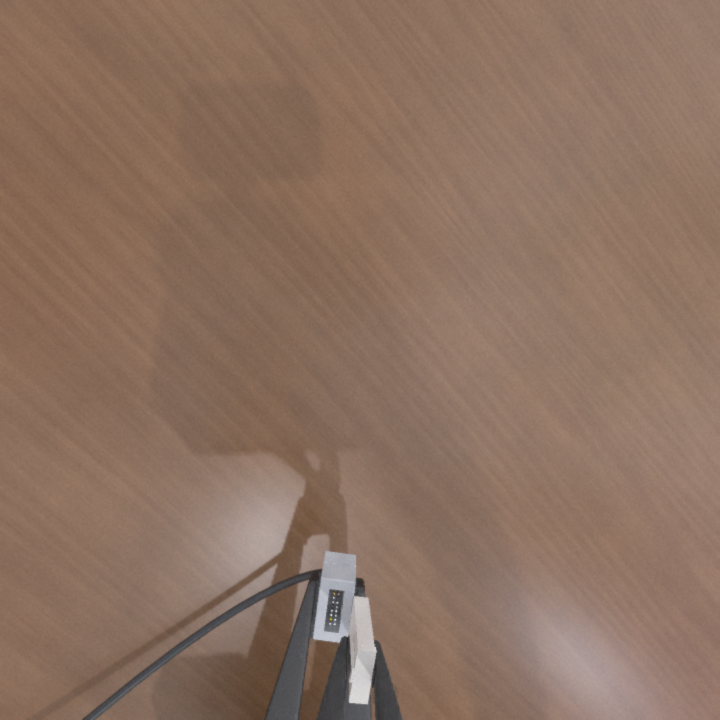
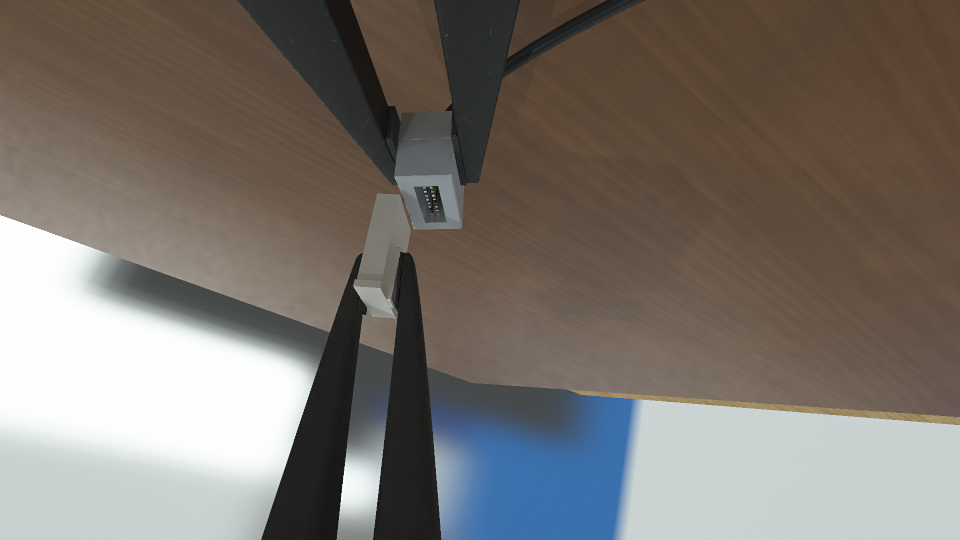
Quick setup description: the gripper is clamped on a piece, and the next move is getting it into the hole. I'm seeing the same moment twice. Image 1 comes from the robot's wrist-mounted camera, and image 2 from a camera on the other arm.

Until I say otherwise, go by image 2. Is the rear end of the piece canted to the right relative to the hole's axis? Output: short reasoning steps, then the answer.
Tip at (395, 212)
20 mm back along its center line: (382, 271)
If it were straight, that would be at (388, 272)
The difference has a component of 5.7 px to the left
At about 3.61 px/mm, that's 5.7 / 3.61 = 1.6 mm
Its rear end leans asin(1.6 / 20) = 5° that way, so its tip points to the right
Answer: no

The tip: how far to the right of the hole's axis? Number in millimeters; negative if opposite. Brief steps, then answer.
Tip at (395, 212), hole at (431, 205)
Gap along the axis ≈ 2.0 mm
Pushed straight in, it lands at (395, 206)
Its miss has a component of 35.2 px to the left
Scale that way ≈ 3.35 px/mm
Offset = 35.2 / 3.35 = 10.5 mm
Answer: -10.5

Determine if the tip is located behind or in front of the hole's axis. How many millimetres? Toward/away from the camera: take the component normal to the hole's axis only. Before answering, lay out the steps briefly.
Image 2: tip at (395, 212), hole at (431, 205)
Image 1: tip at (357, 616), hole at (334, 611)
Let g be the gap along the axis, d the offset away from image 2's camera, and s the offset to the right in image 2
s ≈ -10.5 mm
In image 2 it looks 3.0 mm out along the axis: 0.84 g + 0.55 d + 0.02 s = 3.0
In image 1 it looks 1.2 mm out along the axis: 0.57 g - 0.79 d - 0.22 s = 1.2
Solving: g = 2.0 mm, d = 2.8 mm
Answer: behind, 2.8 mm

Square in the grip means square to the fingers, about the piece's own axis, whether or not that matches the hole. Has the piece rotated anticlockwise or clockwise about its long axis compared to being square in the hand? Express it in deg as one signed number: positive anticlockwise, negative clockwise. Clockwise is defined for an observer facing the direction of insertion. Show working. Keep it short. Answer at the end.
Across its tip, its midline runs from (384, 211) to (405, 212)
Square in the fingers, that would run from (384, 212) to (405, 212)
So it's rolled about 2° clockwise
Answer: -2

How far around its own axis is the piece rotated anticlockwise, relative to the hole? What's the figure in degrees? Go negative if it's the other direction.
-2
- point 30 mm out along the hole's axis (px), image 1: (328, 665)
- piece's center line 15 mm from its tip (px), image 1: (360, 643)
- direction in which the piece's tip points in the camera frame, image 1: [-0.07, -0.05, 1.00]
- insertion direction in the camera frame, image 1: [0.00, 0.00, 1.00]
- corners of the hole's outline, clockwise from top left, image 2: (413, 186), (438, 186), (446, 222), (425, 222)
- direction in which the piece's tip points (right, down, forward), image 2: [0.09, -0.88, 0.46]
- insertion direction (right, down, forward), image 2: [0.02, -0.90, 0.43]
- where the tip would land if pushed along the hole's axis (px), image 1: (357, 613)

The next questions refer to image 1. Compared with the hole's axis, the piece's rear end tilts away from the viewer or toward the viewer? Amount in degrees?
away, 2°

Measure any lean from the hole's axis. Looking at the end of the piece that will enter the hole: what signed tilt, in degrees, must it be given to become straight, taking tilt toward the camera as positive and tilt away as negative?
-2°
